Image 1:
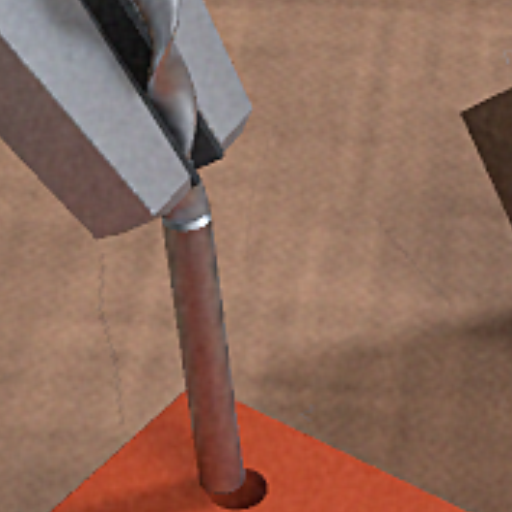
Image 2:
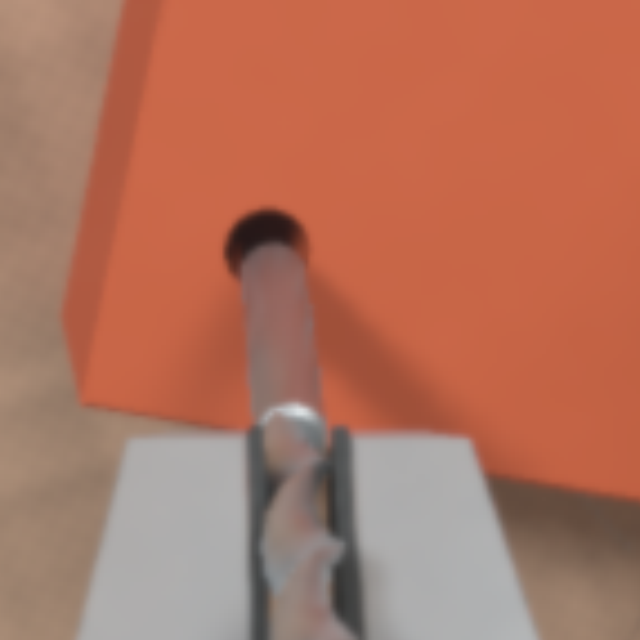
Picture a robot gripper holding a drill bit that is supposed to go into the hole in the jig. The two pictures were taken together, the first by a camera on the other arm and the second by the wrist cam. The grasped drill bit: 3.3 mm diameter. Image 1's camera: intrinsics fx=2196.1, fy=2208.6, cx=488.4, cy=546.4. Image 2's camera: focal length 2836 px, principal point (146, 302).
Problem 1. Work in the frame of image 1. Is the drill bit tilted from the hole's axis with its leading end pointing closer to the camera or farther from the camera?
closer
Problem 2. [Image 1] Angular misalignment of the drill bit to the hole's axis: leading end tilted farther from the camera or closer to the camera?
closer
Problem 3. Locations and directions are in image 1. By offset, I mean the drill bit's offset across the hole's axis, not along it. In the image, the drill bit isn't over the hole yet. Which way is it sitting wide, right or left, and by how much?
Left, 1 mm
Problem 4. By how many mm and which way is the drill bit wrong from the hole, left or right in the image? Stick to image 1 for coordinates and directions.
1 mm left
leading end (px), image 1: (222, 483)
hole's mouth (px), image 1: (237, 488)
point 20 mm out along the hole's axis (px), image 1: (225, 270)
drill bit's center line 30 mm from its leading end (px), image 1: (171, 106)
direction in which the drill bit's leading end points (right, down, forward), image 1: [0.03, 0.78, 0.63]
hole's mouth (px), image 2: (267, 250)
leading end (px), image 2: (272, 272)
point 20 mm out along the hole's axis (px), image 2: (323, 350)
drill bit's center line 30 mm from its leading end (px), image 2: (299, 517)
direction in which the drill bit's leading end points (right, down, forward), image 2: [0.00, -0.34, 0.94]
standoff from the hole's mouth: 0 mm
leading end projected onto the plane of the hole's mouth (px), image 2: (271, 270)
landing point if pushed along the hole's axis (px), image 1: (222, 486)
